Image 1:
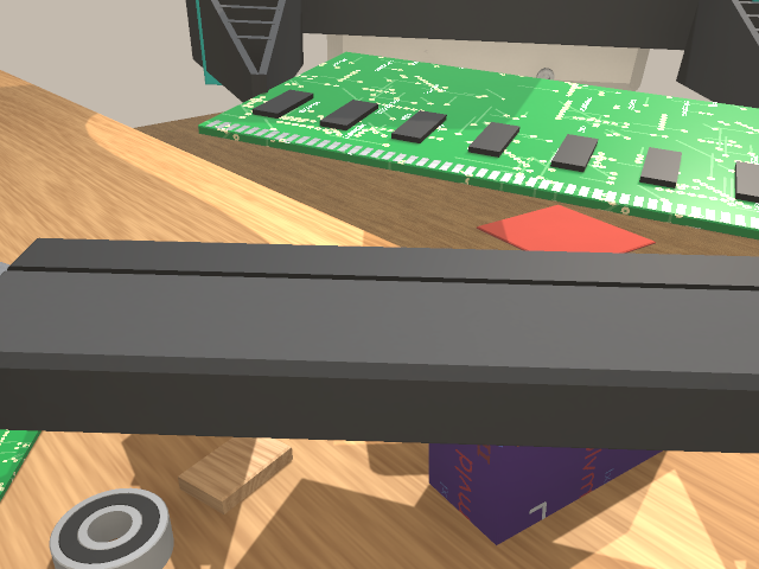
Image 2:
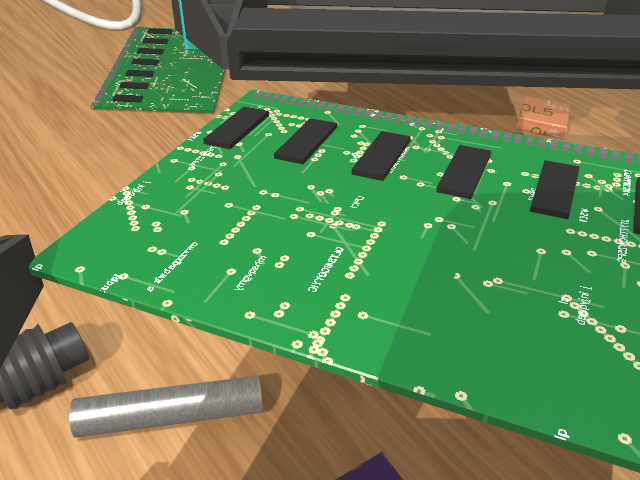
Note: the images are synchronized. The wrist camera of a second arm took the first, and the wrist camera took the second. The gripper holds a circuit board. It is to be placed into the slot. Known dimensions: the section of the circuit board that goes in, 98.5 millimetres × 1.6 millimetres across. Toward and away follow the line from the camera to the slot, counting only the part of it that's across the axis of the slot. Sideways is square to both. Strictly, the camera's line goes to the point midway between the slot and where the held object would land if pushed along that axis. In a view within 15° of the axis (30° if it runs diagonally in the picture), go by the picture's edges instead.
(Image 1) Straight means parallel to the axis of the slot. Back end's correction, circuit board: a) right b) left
b
